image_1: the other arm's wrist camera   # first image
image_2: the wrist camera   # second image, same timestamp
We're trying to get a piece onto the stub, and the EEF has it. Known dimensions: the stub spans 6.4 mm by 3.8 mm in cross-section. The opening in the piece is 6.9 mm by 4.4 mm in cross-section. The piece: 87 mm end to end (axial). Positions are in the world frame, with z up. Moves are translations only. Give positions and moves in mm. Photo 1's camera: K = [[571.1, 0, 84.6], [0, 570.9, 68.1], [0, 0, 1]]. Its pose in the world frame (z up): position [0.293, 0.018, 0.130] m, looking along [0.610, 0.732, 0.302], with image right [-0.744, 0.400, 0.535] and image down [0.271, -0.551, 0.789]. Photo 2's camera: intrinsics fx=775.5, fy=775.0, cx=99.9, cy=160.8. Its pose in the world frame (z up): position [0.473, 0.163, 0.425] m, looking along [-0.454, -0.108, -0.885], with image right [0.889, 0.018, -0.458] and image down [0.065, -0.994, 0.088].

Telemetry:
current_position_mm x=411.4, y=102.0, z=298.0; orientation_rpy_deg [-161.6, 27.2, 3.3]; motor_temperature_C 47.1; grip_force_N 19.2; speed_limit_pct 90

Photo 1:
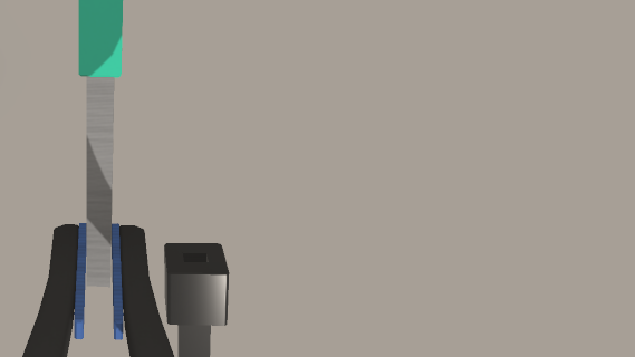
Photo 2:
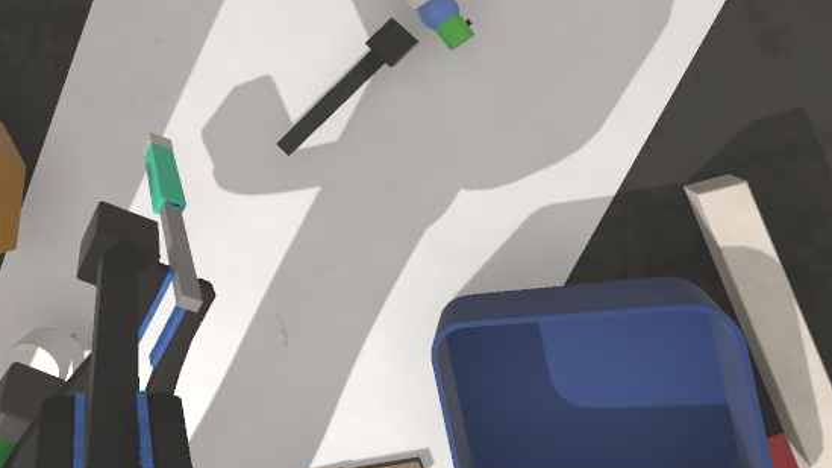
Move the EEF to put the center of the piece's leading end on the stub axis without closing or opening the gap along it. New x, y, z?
x=426.4, y=79.9, z=282.4
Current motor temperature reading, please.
47.1 C
